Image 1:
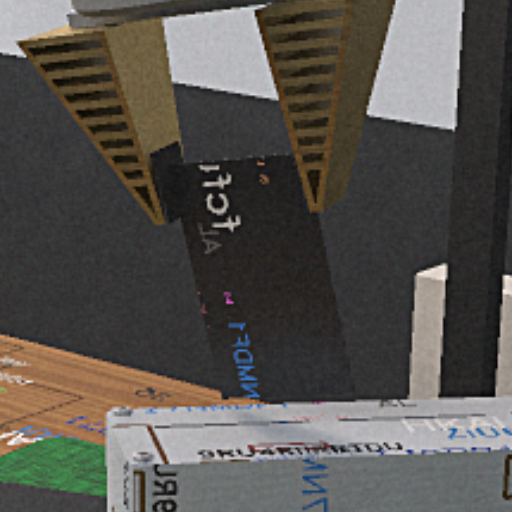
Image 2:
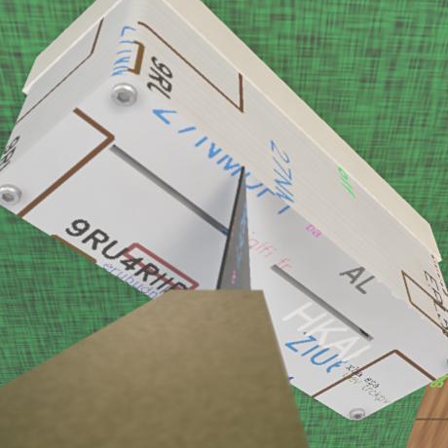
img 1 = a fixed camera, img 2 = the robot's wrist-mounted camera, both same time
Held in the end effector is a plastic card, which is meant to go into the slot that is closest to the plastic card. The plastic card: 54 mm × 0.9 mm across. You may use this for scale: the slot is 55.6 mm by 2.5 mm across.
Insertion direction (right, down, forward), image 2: [-0.10, -0.63, 0.77]
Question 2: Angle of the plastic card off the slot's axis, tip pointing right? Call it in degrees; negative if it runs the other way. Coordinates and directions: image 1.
+14
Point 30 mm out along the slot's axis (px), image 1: x=234, y=341
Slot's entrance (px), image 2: x=185, y=201
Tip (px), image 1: x=287, y=396
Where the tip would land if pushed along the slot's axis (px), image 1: x=287, y=417
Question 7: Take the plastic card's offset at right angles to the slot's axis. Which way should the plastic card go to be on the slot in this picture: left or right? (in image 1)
left
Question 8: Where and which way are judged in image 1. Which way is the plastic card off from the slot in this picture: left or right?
right
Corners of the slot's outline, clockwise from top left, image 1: x=153, y=425, x=309, y=420, x=310, y=422, x=154, y=428
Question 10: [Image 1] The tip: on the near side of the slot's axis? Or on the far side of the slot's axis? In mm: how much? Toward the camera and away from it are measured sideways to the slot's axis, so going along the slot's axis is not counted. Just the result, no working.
Far side, 10 mm
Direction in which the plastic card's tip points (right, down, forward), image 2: [0.00, -0.45, 0.89]
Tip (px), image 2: x=247, y=246
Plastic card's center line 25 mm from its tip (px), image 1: x=273, y=329
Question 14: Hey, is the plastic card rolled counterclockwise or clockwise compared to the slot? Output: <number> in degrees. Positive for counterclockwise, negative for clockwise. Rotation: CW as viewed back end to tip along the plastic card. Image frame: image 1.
-40
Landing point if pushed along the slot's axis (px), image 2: x=246, y=229
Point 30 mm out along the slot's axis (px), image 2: x=180, y=276
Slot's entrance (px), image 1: x=233, y=424
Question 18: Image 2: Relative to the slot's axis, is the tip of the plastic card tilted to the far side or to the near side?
Far side
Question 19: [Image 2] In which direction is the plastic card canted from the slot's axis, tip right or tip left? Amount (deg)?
Right, 7 degrees
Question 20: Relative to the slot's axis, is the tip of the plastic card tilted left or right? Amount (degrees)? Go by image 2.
Right, 7 degrees
